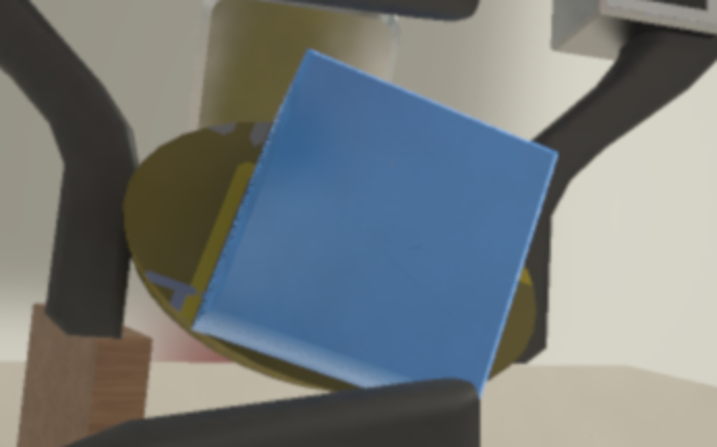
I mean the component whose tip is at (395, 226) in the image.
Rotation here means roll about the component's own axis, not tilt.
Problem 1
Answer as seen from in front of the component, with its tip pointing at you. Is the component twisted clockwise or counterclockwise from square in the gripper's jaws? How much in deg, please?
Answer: clockwise, 15°
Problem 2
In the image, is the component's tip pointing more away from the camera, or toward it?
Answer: toward
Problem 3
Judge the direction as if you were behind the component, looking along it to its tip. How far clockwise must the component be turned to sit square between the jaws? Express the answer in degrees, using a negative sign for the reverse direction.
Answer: 15
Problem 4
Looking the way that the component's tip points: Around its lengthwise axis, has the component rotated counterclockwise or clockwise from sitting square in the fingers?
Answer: counterclockwise
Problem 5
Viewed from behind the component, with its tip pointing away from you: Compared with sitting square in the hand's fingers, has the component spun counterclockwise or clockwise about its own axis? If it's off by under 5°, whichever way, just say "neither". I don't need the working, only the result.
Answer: counterclockwise
